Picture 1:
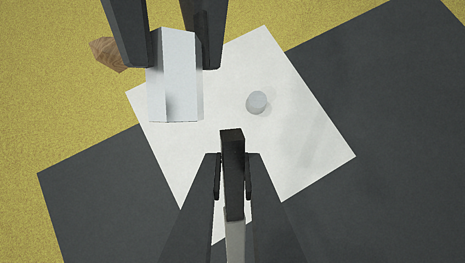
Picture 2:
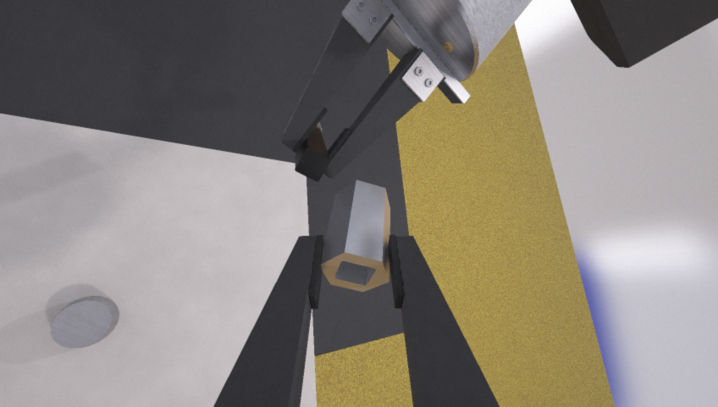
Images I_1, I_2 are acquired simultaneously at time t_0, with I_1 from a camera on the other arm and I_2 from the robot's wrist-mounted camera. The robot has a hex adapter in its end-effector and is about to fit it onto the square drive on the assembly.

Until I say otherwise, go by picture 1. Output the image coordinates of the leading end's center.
(178, 120)
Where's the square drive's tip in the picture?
(231, 134)
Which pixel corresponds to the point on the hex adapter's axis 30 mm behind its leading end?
(175, 59)
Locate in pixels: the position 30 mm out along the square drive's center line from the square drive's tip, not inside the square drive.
(230, 79)
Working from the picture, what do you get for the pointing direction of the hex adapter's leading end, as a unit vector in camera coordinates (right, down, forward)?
[0.01, 0.99, 0.12]
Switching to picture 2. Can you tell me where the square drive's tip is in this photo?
(312, 165)
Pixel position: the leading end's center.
(363, 201)
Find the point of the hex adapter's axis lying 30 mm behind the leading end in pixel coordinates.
(357, 253)
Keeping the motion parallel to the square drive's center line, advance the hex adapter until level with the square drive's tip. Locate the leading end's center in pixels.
(359, 192)
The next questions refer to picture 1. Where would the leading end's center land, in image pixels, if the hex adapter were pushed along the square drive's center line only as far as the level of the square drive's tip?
(181, 138)
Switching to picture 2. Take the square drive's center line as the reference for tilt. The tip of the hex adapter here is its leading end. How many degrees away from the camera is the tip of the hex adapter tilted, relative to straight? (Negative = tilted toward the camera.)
-13°
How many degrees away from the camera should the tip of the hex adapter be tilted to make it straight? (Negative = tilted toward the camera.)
13°
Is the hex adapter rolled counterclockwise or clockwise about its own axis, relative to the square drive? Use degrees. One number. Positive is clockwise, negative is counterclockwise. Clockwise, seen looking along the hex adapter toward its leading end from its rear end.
-18
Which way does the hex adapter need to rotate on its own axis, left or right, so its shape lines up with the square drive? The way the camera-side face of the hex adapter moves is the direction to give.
right
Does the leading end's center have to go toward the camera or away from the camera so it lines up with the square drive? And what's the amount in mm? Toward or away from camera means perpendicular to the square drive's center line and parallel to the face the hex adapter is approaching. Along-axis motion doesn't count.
toward, 20.9 mm
